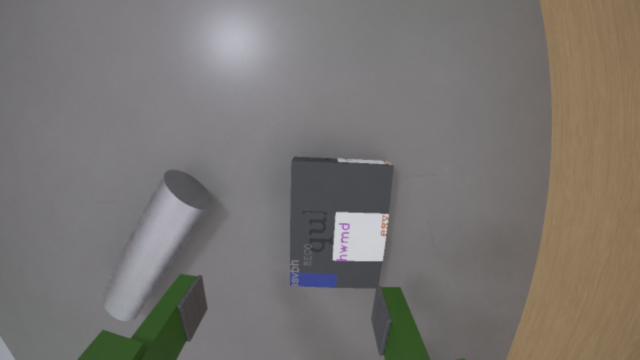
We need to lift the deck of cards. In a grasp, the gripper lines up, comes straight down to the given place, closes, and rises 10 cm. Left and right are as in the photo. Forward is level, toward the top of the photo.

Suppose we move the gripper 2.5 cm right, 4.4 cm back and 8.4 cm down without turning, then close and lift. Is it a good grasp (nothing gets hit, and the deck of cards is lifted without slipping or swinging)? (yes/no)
yes
